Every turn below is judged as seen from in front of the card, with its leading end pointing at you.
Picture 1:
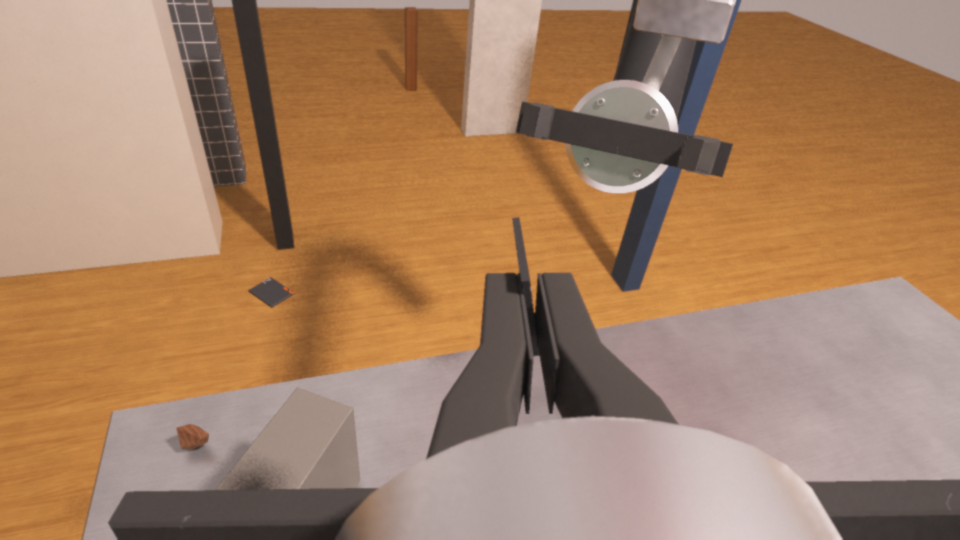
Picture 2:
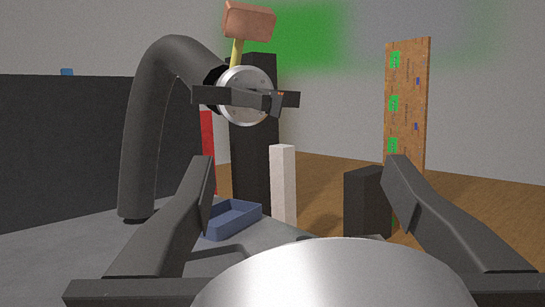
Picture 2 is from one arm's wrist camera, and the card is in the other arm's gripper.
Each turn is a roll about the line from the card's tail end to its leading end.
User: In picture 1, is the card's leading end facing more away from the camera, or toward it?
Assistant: Away
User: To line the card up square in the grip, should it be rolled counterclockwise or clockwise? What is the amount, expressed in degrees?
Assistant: Counterclockwise, 9 degrees
